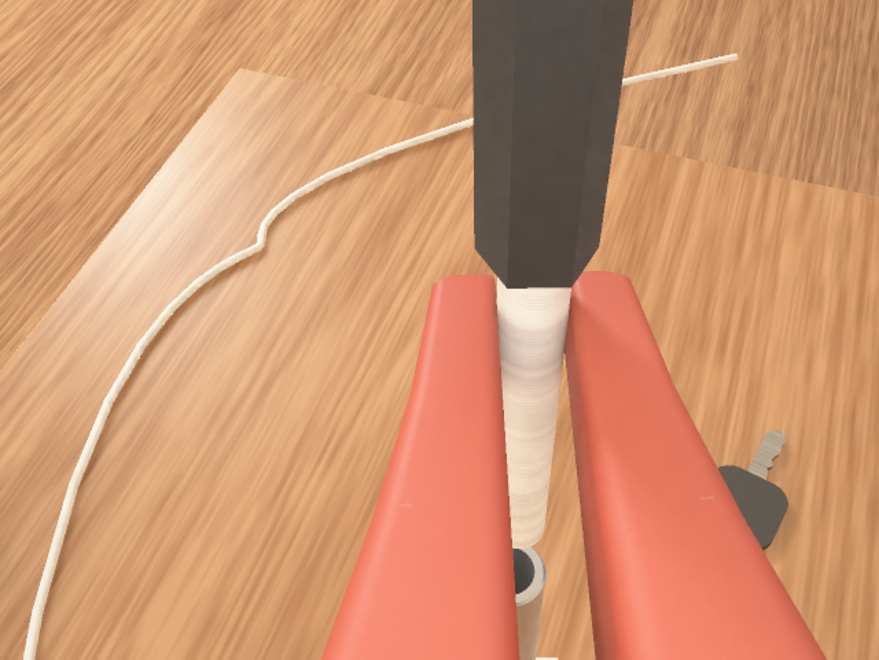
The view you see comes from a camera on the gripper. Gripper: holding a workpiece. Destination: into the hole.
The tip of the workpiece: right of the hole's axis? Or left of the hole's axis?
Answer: Right
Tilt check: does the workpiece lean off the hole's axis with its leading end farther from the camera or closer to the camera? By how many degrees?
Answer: 0°
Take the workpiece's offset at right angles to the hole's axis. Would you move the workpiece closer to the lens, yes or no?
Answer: No
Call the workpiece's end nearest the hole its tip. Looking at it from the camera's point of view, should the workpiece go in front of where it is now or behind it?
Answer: behind
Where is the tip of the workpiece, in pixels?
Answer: [518, 524]
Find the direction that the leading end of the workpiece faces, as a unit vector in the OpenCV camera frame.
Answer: [0.03, 0.63, 0.78]
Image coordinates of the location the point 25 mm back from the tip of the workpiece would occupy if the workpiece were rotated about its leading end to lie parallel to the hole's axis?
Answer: [525, 411]
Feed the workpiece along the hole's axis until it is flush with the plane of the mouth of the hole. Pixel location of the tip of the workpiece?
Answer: [513, 594]
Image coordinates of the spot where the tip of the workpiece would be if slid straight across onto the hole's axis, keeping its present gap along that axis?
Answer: [512, 498]
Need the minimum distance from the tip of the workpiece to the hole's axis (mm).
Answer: 4
